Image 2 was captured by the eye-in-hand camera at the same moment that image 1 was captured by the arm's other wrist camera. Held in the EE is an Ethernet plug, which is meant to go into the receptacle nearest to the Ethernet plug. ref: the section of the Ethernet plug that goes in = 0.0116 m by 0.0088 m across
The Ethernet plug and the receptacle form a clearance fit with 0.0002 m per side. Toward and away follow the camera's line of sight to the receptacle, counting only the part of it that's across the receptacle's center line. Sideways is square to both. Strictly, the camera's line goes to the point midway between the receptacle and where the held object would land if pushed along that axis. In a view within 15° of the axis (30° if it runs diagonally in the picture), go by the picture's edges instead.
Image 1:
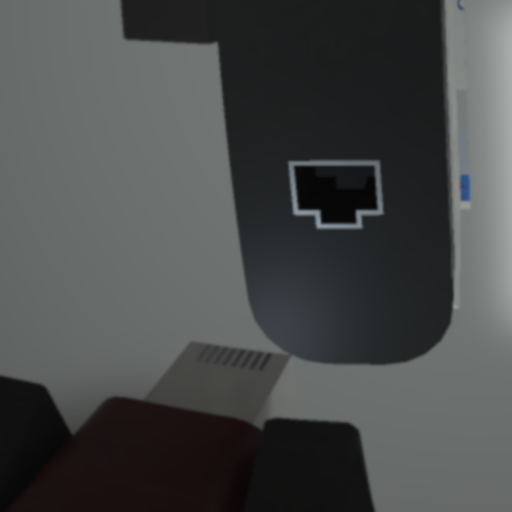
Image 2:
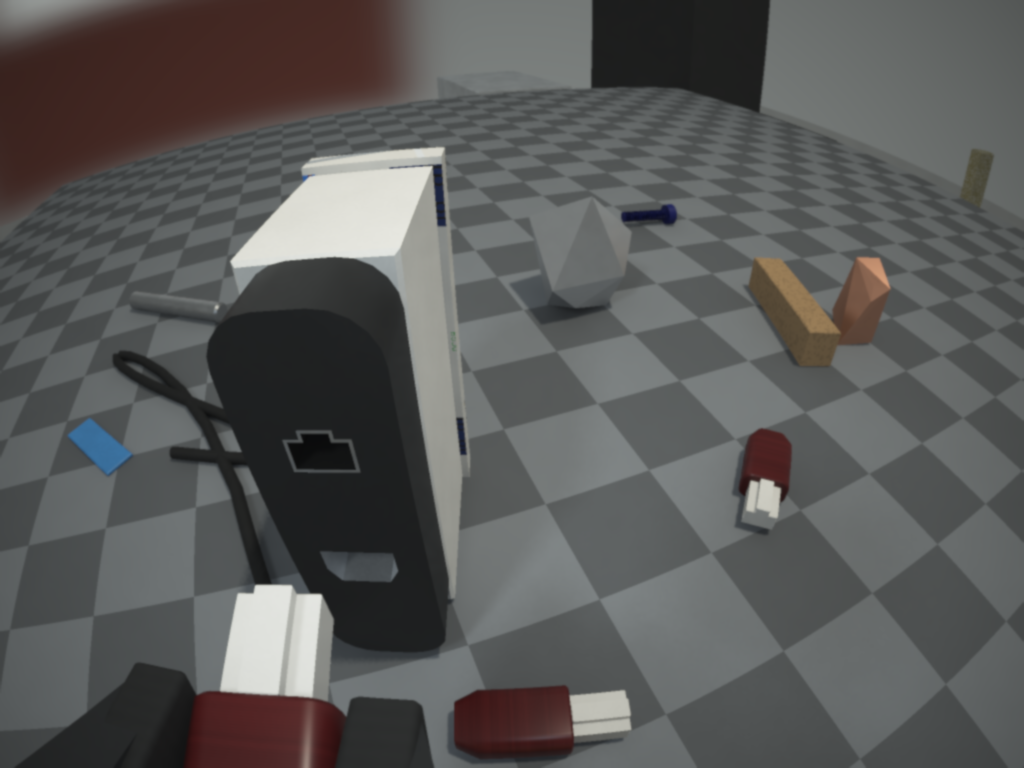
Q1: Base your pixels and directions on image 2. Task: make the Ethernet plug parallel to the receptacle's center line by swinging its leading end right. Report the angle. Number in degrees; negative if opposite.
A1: 5
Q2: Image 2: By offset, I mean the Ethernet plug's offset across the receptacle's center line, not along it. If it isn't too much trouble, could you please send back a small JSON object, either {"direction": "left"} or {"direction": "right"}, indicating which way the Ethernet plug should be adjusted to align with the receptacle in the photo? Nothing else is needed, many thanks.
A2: {"direction": "left"}
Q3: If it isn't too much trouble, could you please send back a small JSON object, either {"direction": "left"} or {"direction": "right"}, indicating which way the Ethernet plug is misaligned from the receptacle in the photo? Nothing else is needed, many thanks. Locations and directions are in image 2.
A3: {"direction": "right"}
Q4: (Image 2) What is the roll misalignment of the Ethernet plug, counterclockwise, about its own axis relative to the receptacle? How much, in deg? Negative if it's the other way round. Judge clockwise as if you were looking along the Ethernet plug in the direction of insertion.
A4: -2
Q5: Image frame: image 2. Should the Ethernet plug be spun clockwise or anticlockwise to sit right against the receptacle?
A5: anticlockwise
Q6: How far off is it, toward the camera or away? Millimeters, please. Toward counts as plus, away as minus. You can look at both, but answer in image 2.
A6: +9 mm
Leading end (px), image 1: x=244, y=372
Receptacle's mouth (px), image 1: x=335, y=188
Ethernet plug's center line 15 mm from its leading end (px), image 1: x=191, y=455
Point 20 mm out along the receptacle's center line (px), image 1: x=310, y=245
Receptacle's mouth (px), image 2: x=321, y=456
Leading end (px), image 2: x=286, y=605
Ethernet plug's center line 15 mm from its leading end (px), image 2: x=273, y=710
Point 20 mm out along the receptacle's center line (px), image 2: x=295, y=542
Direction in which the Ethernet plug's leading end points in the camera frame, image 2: [-0.10, -0.62, 0.78]
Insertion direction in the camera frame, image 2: [-0.02, -0.61, 0.79]
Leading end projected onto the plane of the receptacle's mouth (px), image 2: x=338, y=423
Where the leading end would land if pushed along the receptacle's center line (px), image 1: x=307, y=237
